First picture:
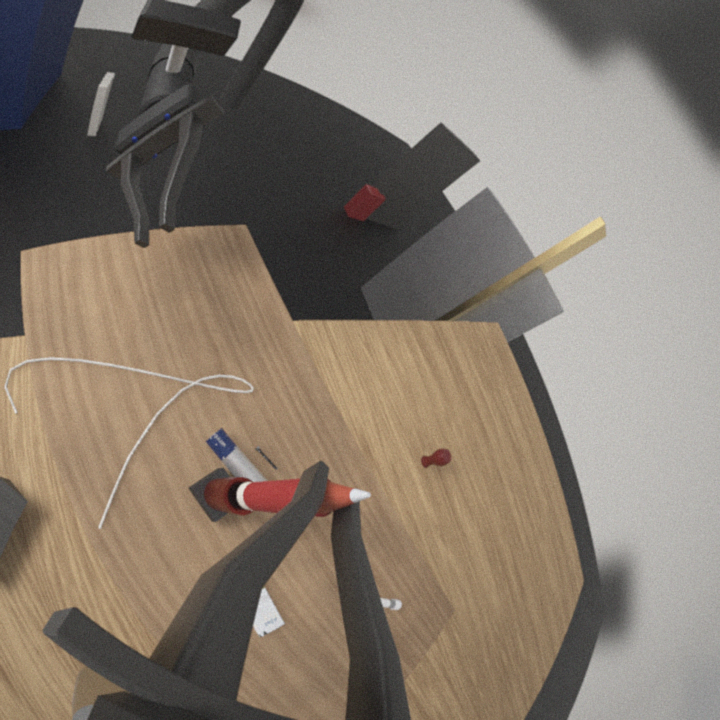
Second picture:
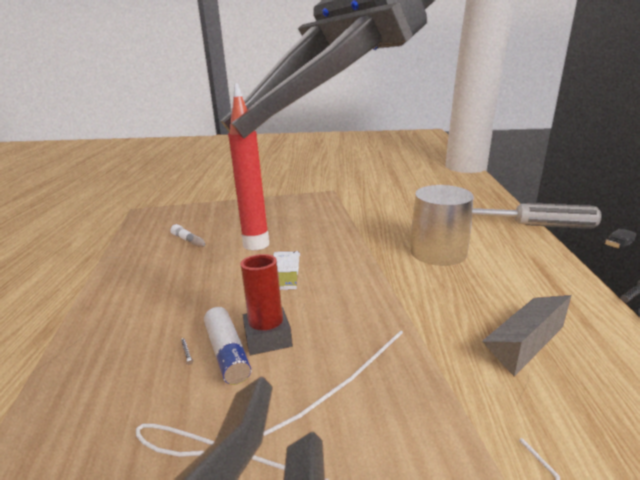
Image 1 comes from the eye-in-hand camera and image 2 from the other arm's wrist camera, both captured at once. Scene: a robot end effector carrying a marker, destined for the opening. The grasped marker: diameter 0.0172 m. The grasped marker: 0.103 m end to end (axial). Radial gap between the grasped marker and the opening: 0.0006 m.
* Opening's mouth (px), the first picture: (242, 496)
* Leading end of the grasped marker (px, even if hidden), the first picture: (249, 496)
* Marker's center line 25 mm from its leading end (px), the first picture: (267, 496)
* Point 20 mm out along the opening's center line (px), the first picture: (254, 496)
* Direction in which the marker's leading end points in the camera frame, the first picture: [-0.67, 0.34, 0.66]
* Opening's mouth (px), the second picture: (258, 261)
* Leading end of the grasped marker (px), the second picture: (256, 246)
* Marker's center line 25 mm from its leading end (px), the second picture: (251, 210)
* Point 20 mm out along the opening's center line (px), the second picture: (255, 234)
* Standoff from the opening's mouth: 11.4 mm
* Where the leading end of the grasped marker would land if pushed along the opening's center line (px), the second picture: (258, 261)
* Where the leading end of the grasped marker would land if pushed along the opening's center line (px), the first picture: (242, 495)

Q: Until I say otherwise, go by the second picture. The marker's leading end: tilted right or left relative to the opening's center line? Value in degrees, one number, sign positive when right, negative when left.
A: 0
